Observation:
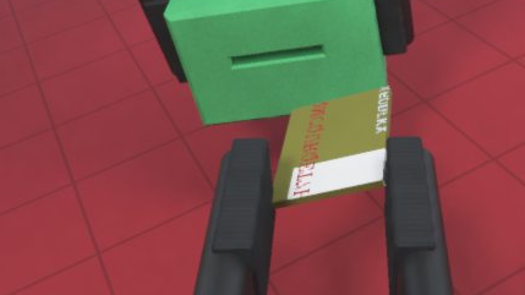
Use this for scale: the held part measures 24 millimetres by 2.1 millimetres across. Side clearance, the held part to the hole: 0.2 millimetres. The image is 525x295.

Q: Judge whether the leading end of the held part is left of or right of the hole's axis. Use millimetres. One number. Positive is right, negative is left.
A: 16.9
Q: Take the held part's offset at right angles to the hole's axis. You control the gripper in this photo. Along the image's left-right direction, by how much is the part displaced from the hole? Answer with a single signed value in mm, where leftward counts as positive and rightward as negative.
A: -16.9 mm
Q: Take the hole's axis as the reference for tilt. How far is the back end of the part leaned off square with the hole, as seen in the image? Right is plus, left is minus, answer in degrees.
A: -4°
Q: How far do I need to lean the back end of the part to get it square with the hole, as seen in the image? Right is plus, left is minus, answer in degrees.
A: 4°
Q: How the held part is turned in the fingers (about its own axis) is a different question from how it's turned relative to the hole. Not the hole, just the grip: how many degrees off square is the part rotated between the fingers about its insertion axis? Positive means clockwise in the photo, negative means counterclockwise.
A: -19°
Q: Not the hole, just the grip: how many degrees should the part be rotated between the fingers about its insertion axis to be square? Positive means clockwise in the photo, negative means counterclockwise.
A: 19°
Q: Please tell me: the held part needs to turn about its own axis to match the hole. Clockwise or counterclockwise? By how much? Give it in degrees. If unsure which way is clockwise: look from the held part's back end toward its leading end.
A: 10° clockwise
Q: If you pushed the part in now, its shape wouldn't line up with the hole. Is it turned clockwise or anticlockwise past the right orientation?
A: It's turned anticlockwise past it.
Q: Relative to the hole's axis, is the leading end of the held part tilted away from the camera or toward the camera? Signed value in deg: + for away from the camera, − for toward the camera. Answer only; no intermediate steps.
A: -1
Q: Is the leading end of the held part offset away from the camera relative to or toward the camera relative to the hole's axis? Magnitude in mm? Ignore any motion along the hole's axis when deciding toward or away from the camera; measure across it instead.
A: 5.1 mm toward
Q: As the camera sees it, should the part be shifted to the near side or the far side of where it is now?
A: the far side
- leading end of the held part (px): [341, 101]
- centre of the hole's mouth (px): [276, 57]
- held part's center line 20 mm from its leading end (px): [332, 156]
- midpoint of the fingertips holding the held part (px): [328, 176]
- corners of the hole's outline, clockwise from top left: [230, 59], [321, 46], [323, 54], [232, 67]
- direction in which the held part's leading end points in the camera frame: [0.07, -0.62, 0.78]
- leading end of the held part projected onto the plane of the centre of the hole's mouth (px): [343, 47]
